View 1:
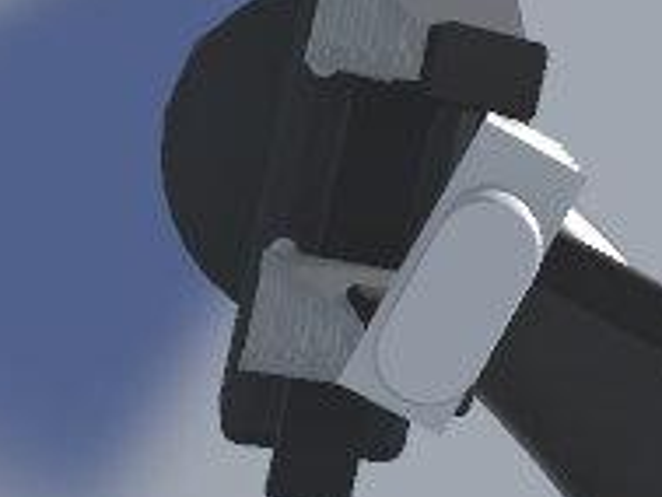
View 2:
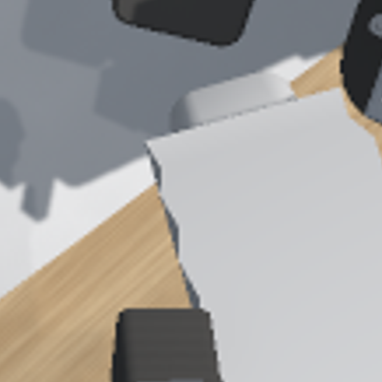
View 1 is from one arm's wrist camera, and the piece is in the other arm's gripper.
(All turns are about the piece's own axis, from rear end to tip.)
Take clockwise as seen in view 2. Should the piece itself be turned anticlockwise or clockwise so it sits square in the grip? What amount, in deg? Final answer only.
clockwise, 17°
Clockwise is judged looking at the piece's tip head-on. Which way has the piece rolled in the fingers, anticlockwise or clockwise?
clockwise
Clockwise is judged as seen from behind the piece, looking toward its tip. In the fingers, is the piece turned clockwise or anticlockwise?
anticlockwise
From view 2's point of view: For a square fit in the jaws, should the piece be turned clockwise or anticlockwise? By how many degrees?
clockwise, 17°
